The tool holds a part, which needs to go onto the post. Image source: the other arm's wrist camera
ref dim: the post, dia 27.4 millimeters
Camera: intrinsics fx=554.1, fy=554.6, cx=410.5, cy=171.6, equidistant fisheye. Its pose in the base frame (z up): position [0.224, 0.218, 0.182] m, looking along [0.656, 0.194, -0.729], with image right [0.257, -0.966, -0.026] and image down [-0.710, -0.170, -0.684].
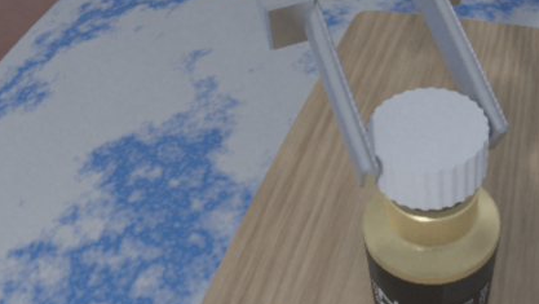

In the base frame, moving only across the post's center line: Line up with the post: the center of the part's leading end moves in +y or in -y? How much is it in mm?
-y, 0.4 mm

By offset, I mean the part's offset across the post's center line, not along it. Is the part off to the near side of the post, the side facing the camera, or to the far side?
near

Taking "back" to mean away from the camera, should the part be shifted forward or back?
back

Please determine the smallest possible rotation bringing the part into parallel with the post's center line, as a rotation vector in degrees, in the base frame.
[2, 2, 0]

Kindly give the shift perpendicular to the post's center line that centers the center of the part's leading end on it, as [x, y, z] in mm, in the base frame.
[1.0, -0.4, 0.0]

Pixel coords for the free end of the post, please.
(431, 182)

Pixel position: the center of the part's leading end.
(429, 164)

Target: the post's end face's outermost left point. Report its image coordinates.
(385, 182)

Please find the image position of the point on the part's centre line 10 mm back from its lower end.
(427, 138)

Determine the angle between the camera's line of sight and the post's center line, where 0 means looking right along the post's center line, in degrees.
42.1 degrees

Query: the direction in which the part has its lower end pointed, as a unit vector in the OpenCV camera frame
[0.06, 0.67, 0.74]

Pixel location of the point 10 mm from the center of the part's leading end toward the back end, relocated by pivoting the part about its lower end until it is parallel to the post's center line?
(429, 138)

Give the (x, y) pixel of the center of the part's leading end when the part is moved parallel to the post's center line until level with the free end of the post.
(429, 184)
